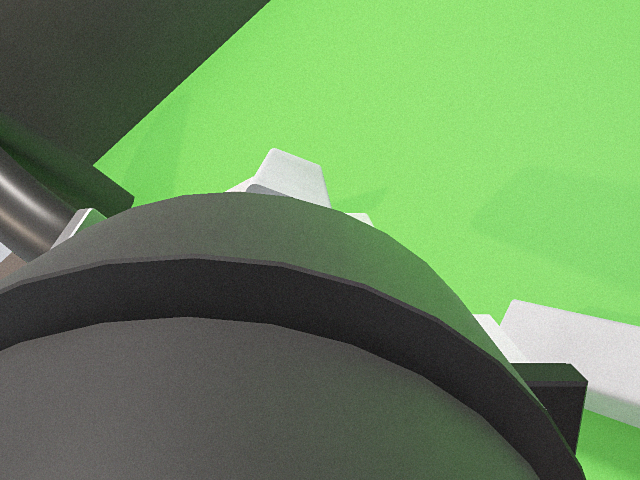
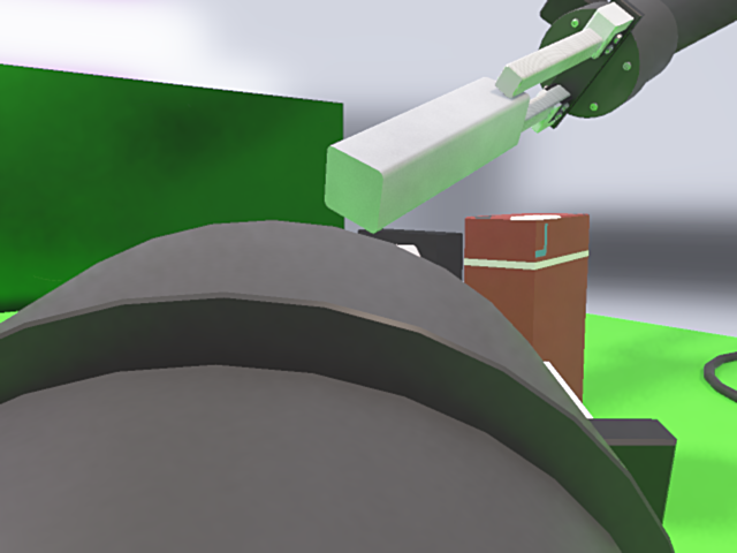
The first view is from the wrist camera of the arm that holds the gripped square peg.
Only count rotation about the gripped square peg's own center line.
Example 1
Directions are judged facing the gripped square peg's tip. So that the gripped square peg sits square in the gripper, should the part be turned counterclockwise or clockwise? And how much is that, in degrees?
Clockwise, 20°
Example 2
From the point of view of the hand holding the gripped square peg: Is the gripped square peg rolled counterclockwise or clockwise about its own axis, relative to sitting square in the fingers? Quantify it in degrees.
Clockwise, 20°
